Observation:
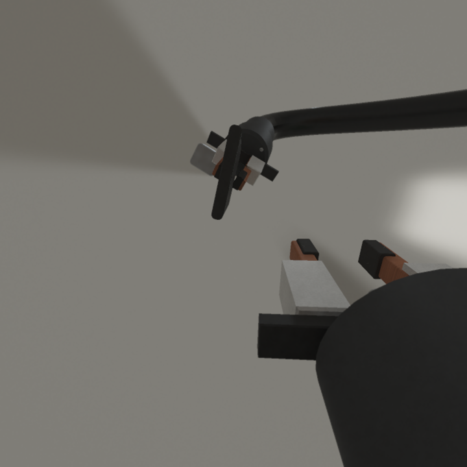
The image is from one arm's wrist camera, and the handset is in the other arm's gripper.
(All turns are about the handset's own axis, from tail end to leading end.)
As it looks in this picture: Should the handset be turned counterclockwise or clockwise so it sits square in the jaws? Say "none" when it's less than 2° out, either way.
Clockwise
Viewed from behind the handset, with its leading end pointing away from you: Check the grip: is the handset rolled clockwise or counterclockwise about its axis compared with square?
Clockwise
